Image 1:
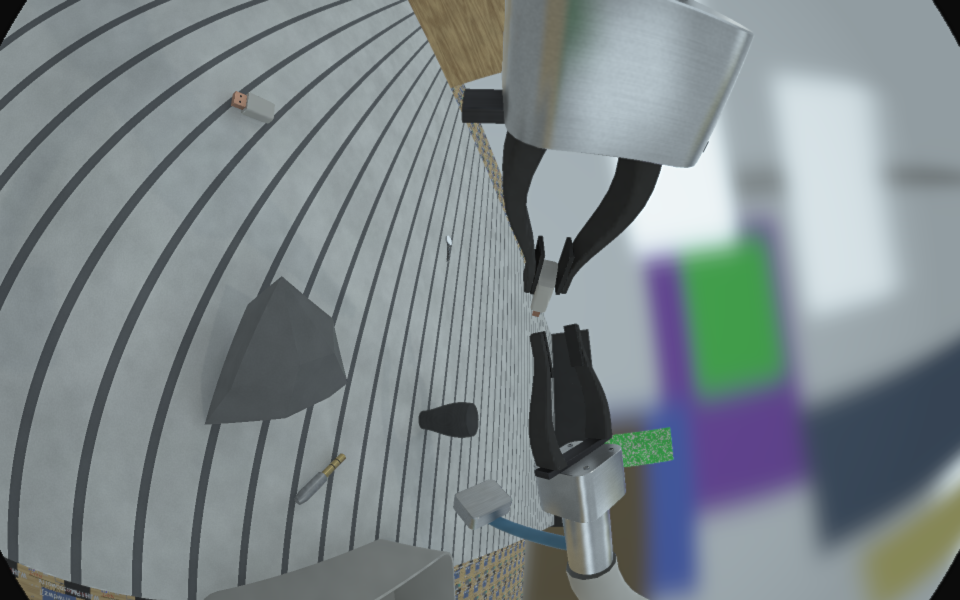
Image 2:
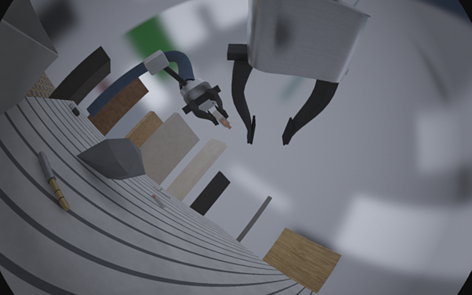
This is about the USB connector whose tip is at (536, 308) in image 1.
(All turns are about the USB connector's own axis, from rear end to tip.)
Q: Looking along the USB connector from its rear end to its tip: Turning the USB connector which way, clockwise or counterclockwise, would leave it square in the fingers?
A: Counterclockwise
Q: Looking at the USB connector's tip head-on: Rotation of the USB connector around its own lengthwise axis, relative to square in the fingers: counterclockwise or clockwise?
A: Counterclockwise
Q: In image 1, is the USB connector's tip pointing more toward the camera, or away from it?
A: Away
